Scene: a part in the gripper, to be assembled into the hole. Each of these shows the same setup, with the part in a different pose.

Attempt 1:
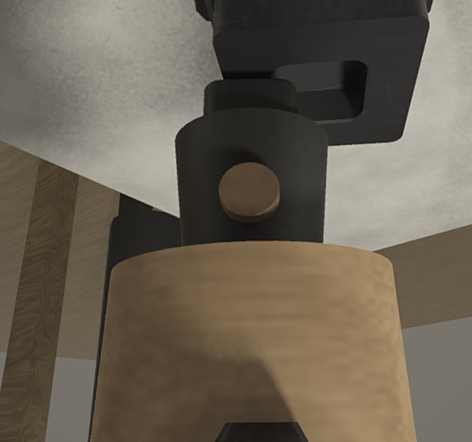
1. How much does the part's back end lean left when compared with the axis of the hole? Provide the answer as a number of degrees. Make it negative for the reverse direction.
-1
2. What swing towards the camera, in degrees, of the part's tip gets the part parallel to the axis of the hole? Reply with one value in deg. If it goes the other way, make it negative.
0
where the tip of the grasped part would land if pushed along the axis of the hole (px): (251, 95)
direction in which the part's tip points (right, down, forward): [-0.04, -0.91, 0.41]

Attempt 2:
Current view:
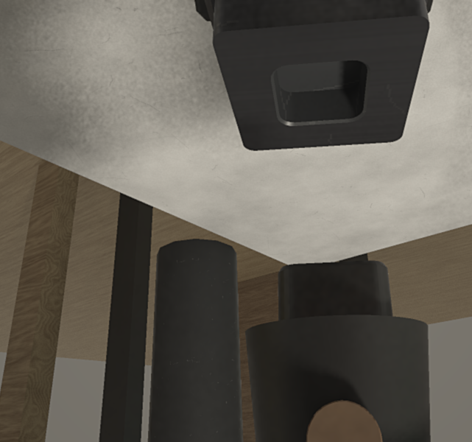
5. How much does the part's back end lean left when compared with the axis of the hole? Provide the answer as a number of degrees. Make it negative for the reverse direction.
0
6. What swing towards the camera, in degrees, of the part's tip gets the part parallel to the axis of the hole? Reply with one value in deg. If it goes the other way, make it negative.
0
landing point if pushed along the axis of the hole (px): (320, 96)
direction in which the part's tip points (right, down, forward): [-0.02, -0.91, 0.41]

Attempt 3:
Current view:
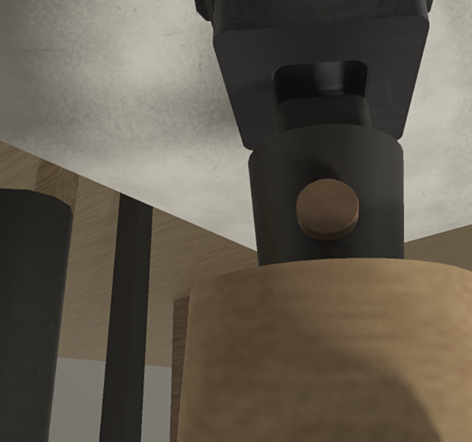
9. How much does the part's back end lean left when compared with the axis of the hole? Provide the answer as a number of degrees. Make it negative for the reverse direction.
0
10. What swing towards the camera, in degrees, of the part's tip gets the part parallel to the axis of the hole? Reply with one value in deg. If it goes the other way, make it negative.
3
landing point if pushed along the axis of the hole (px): (320, 97)
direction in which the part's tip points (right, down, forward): [-0.01, -0.89, 0.46]

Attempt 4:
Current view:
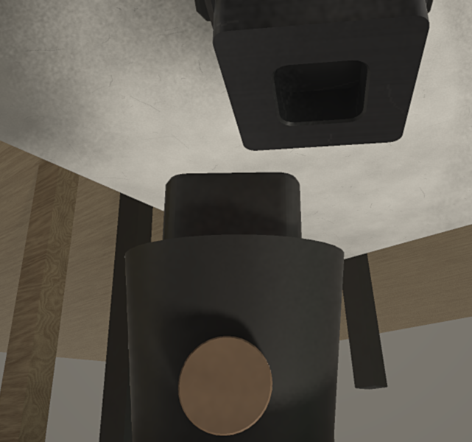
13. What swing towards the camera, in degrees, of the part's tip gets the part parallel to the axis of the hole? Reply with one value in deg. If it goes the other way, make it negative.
-7
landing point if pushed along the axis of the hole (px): (241, 29)
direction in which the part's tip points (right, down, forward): [-0.02, -0.95, 0.30]

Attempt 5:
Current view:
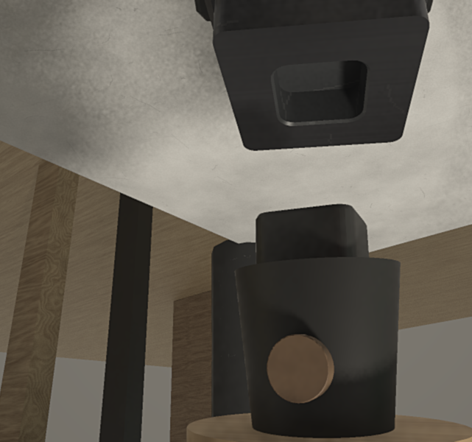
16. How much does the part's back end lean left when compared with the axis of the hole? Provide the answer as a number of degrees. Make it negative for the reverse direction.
0
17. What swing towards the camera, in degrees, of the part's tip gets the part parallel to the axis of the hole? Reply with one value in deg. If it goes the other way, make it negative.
-10
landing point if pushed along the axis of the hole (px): (307, 97)
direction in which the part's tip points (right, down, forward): [-0.03, -0.97, 0.24]

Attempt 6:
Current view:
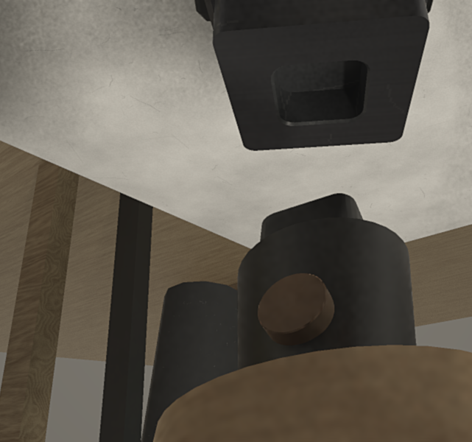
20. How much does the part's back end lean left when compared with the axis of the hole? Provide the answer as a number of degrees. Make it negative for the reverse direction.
0
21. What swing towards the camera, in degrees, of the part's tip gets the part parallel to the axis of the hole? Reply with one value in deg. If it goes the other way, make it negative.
26
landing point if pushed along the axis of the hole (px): (312, 103)
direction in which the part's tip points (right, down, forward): [0.03, -0.64, 0.77]

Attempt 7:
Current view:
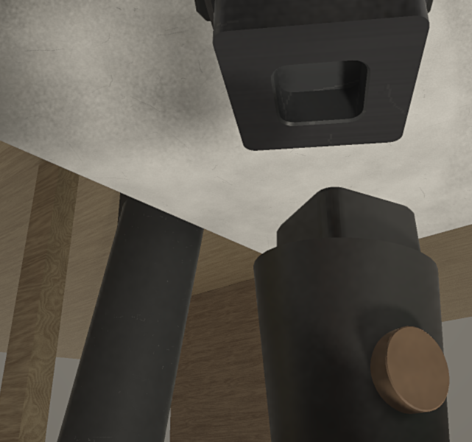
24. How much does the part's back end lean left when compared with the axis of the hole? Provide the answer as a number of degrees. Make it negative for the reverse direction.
0
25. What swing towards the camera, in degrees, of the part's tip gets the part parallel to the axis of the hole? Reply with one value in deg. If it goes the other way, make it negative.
4
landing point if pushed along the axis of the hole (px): (331, 66)
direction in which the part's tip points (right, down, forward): [-0.02, -0.88, 0.48]
